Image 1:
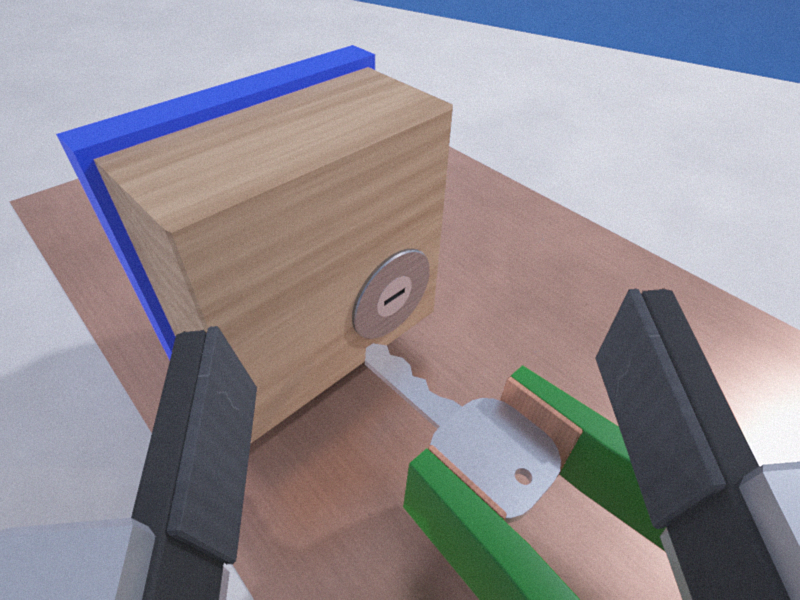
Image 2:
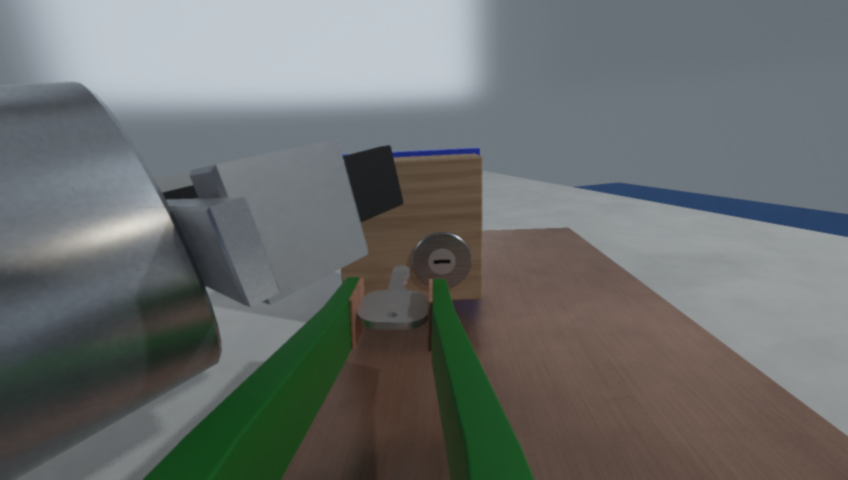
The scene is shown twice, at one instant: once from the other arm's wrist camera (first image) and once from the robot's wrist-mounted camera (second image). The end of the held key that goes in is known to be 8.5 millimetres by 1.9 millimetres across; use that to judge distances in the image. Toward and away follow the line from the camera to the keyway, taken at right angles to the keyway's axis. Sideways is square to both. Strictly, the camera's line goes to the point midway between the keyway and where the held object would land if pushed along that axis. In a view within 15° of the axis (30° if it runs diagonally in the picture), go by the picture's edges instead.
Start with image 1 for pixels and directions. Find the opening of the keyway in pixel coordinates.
(394, 296)

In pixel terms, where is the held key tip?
(369, 347)

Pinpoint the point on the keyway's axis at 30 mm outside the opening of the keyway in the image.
(469, 352)

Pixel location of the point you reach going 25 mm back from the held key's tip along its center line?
(436, 405)

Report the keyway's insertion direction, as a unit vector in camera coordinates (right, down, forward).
[-0.69, -0.52, 0.50]

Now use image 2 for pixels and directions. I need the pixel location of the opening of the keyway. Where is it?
(442, 261)

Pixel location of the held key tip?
(402, 267)

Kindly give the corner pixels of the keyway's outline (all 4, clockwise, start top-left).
(433, 259), (450, 259), (450, 263), (433, 263)

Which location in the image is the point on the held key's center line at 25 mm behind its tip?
(398, 288)

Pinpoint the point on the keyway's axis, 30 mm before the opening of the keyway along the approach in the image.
(443, 284)

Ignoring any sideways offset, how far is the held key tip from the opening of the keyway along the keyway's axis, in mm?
11 mm

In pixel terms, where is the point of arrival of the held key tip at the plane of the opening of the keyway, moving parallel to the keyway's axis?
(404, 259)

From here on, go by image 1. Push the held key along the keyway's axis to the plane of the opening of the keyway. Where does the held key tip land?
(343, 325)

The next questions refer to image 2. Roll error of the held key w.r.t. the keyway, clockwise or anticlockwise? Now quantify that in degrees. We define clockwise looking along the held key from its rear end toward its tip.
4° clockwise

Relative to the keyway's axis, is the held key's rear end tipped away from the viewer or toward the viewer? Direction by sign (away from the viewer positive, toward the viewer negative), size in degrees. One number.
1

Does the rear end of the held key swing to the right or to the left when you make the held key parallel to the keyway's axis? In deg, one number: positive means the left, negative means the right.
0

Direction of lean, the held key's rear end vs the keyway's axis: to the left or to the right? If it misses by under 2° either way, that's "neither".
neither
